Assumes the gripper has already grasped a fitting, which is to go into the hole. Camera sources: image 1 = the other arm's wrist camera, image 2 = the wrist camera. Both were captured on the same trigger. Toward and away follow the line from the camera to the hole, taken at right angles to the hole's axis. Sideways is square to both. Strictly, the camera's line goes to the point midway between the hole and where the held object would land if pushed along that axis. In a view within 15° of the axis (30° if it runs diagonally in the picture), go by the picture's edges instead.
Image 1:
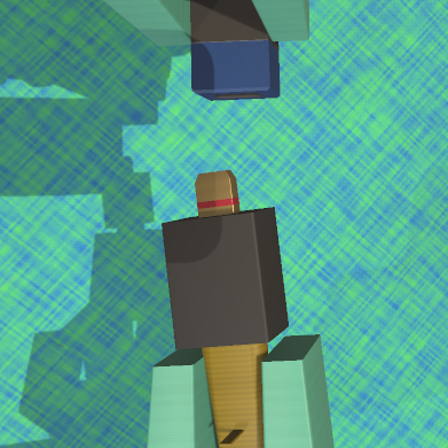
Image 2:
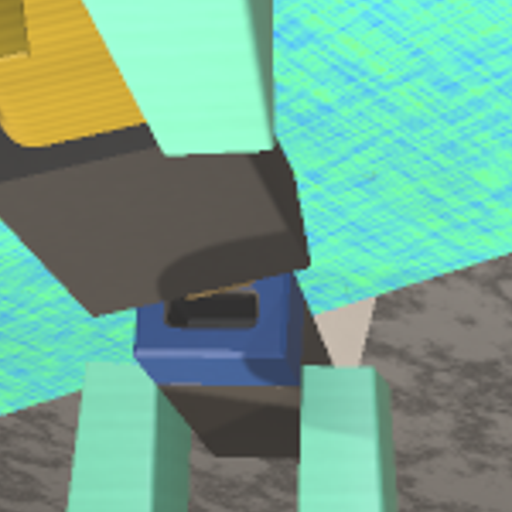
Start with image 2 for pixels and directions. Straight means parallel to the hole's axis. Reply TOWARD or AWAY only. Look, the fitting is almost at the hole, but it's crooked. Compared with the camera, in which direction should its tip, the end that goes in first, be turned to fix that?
AWAY

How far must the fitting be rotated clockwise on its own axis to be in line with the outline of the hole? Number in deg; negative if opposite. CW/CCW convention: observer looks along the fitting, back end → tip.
13

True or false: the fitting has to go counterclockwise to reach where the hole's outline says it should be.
False.

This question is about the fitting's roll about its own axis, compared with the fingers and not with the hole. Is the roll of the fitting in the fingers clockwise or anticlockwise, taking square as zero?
anticlockwise

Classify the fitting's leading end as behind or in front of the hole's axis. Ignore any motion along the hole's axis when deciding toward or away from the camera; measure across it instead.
in front

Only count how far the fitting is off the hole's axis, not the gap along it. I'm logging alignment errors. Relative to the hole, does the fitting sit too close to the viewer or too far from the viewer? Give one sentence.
It sits too close to the viewer.

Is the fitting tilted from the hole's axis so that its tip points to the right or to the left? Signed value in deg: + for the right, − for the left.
3

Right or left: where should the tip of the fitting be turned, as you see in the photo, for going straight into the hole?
left
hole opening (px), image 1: [238, 95]
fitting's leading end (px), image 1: [214, 171]
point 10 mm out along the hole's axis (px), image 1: [239, 166]
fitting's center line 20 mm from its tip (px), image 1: [231, 318]
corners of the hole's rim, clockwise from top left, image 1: [213, 95], [257, 93], [261, 96], [219, 98]
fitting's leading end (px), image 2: [220, 282]
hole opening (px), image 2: [211, 307]
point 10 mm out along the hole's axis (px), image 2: [179, 254]
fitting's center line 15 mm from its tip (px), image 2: [143, 170]
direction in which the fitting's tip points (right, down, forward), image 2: [0.06, 0.29, 0.95]
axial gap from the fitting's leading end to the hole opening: 10.7 mm
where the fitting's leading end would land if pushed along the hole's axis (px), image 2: [251, 337]
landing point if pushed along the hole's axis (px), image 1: [212, 94]

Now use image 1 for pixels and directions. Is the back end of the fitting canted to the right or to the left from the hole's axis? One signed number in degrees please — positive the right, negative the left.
5

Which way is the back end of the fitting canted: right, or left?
It's canted right.
